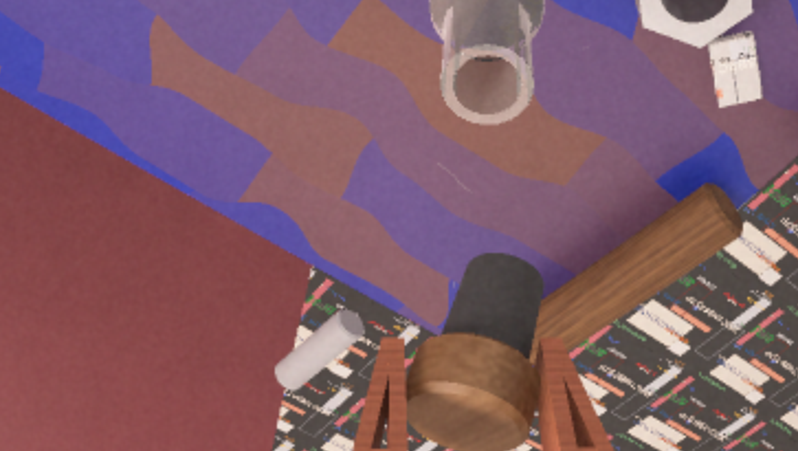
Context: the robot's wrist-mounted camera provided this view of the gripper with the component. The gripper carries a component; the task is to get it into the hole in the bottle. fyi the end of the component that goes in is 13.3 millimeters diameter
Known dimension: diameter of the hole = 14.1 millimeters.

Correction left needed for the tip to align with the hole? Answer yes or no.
yes
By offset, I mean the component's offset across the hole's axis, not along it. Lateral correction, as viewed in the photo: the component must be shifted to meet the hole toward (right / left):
Left
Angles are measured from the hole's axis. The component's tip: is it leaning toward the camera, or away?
toward
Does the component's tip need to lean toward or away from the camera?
It needs to lean away from the camera.
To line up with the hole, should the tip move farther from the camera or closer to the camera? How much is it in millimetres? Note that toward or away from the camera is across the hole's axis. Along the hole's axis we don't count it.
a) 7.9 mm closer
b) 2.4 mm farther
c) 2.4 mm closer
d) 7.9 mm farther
b
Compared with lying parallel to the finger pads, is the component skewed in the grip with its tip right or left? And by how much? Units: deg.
17° right
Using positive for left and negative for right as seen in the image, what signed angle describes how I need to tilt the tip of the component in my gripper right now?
13°
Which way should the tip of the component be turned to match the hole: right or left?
Left
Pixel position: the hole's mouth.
(487, 85)
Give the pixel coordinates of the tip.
(504, 278)
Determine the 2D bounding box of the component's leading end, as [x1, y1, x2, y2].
[466, 252, 543, 303]
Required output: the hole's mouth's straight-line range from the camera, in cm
19.7 cm
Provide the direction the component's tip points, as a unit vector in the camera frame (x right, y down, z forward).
[0.31, -0.75, 0.58]
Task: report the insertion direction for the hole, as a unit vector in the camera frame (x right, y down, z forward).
[0.12, -0.64, 0.76]
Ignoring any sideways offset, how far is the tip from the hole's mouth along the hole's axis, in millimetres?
61.1 mm
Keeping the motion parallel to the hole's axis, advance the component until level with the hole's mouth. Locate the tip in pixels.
(501, 75)
